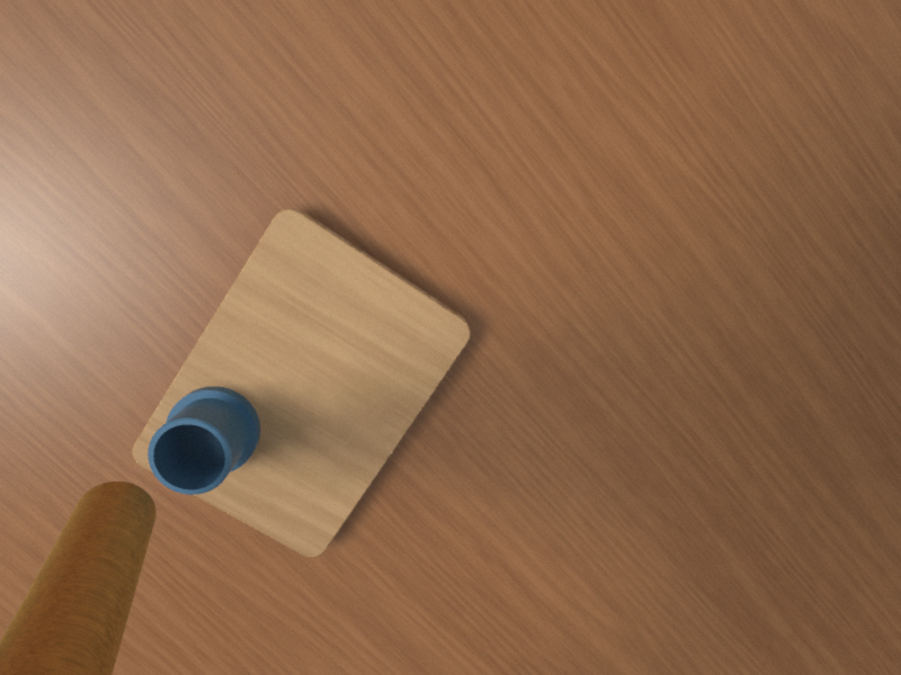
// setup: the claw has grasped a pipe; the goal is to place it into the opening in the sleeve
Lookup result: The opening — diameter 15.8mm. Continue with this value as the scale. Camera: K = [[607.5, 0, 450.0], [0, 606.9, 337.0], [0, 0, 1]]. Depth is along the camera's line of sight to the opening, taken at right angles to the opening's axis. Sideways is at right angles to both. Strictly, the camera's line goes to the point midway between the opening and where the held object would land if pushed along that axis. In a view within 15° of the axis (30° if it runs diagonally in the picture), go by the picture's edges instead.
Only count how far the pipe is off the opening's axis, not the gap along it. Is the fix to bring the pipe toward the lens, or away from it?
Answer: Toward the lens, 7.6 mm.

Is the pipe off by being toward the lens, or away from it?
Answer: Away from the lens, 7.6 mm.

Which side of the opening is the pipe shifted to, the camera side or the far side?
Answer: The far side, 7.6 mm.

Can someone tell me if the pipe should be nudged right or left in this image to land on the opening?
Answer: It should be nudged right.

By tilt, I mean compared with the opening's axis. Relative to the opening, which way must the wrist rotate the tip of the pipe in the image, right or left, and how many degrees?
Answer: Right, 11 degrees

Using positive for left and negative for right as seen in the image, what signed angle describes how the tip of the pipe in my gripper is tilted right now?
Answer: 11°
